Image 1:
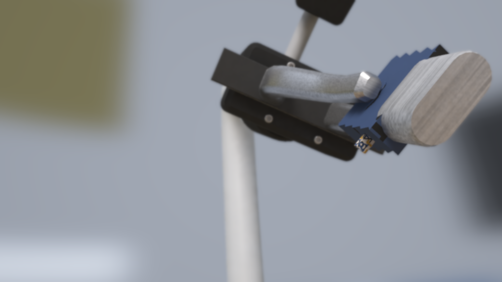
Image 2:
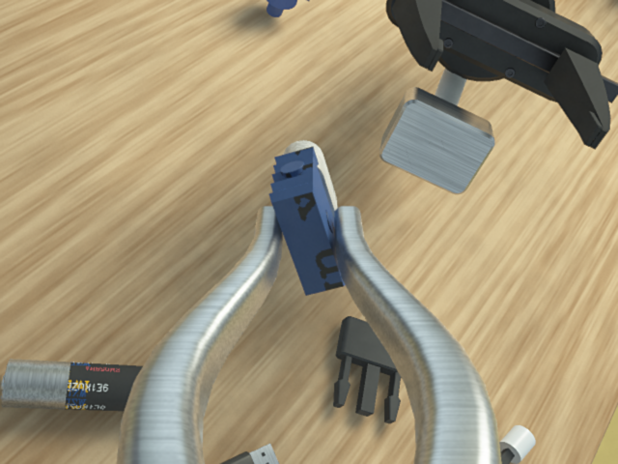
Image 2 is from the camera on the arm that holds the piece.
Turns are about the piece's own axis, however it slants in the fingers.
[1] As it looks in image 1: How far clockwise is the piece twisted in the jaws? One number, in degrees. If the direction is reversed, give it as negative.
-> 17
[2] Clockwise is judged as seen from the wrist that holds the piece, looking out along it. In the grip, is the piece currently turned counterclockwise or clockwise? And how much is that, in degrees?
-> 17° counterclockwise
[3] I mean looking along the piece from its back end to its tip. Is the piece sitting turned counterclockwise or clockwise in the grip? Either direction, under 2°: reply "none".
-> counterclockwise
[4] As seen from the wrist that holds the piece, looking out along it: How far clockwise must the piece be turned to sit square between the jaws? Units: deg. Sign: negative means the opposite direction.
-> 17
